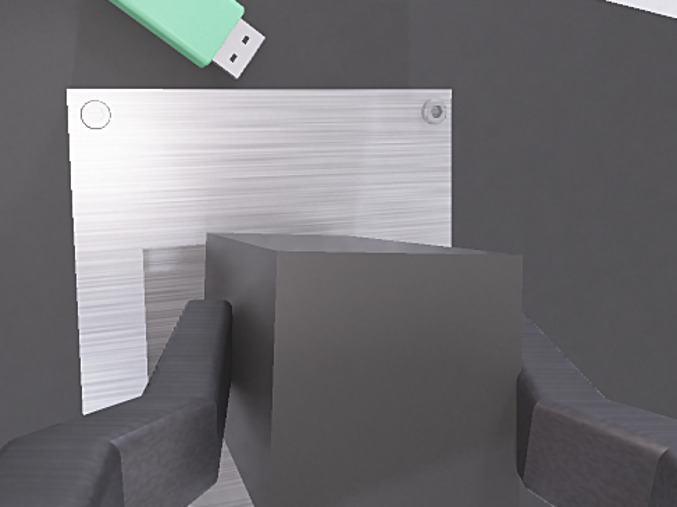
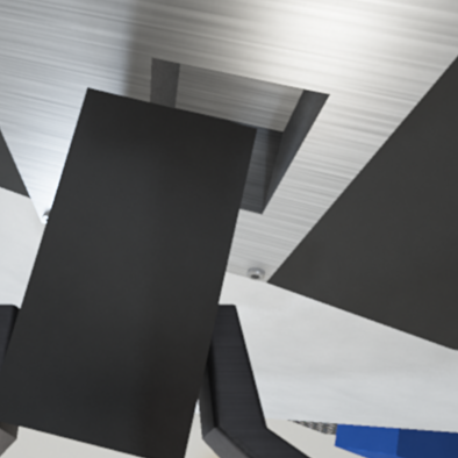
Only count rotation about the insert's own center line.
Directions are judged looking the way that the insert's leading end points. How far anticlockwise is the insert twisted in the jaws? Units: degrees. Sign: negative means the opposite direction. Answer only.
-1
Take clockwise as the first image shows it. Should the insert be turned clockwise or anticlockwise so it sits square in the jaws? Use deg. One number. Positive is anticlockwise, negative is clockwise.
1
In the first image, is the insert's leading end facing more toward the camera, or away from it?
Away
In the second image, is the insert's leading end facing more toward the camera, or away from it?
Away
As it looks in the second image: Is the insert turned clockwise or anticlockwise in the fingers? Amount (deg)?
Clockwise, 1 deg
